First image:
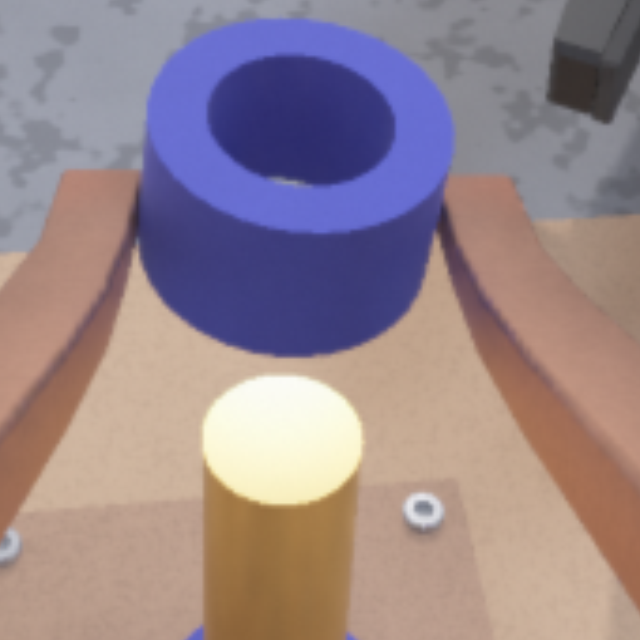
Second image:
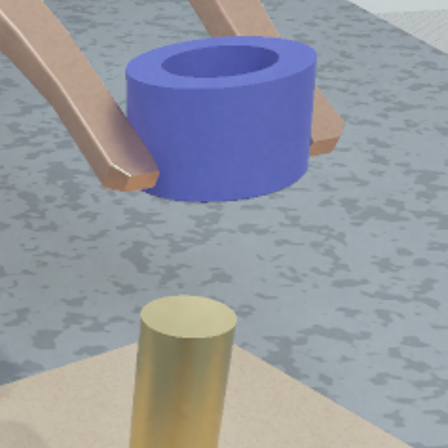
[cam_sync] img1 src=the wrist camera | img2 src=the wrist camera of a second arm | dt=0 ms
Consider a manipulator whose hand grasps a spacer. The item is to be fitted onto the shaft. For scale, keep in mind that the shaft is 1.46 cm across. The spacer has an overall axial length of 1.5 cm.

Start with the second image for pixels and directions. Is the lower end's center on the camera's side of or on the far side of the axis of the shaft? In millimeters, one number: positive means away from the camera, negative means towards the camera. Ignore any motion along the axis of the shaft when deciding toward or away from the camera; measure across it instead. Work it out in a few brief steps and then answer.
The second image: lower end at [216, 170], shaft at [188, 316]
The first image: lower end at [282, 243], shaft at [282, 437]
Let g be the gap along the axis, d the offset away from the second image's camera, and s the offset to the right in the second image
s ≈ 1.4 mm
In the second image it looks 20.2 mm out along the axis: 0.9 g + 0.44 d = 20.2
In the first image it looks 15.8 mm out along the axis: 0.64 g - 0.63 d + 0.44 s = 15.8
Solving: g = 22.9 mm, d = -0.9 mm
Answer: -0.9

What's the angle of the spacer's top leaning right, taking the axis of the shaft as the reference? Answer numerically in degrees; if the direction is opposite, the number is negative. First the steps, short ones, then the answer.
Lower end at [216, 170]
10 mm back along its center line: [218, 97]
If it were straight, that would be at [225, 96]
The difference has a component of 6.8 px left
At about 7.57 px/mm, that's 6.8 / 7.57 = 0.9 mm
Its top leans asin(0.9 / 10) = 5° that way, so its lower end points right
Answer: -5
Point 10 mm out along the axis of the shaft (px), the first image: [285, 362]
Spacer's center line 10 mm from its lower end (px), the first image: [295, 159]
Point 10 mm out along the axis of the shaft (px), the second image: [195, 254]
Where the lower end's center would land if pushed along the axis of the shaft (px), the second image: [197, 319]
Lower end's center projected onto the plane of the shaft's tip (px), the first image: [276, 423]

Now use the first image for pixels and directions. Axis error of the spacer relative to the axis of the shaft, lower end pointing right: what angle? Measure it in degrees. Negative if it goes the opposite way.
-4

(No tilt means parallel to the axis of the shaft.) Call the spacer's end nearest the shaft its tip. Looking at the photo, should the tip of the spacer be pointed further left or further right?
It should be pointed further right.
